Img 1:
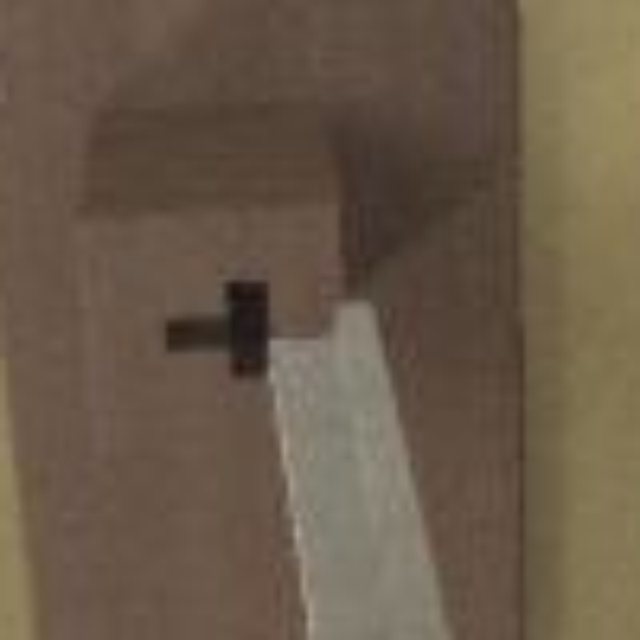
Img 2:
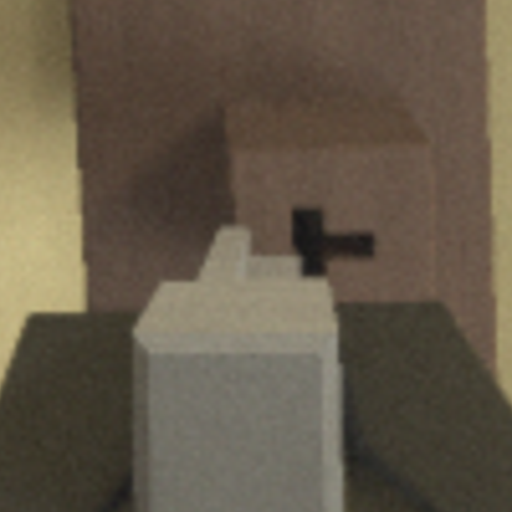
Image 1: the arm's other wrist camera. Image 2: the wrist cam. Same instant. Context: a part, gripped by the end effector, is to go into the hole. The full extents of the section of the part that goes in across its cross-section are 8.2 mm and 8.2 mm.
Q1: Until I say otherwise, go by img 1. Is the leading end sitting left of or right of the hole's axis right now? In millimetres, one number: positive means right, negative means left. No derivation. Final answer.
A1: 8
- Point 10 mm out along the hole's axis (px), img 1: (219, 382)
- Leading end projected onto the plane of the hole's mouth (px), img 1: (316, 321)
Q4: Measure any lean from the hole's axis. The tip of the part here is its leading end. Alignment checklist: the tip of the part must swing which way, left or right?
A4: right
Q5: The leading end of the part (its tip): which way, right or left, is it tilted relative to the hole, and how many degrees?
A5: Left, 2°
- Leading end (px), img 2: (259, 267)
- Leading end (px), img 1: (320, 346)
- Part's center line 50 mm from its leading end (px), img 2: (248, 347)
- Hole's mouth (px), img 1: (218, 332)
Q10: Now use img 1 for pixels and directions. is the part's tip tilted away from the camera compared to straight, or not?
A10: no
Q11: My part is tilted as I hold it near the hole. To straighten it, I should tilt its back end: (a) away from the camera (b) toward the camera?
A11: b
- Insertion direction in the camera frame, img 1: [-0.05, -0.36, 0.93]
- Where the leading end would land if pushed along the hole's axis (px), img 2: (257, 254)
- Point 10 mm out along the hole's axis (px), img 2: (341, 273)
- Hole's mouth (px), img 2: (333, 246)
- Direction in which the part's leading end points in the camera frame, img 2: [0.08, 0.08, 0.99]
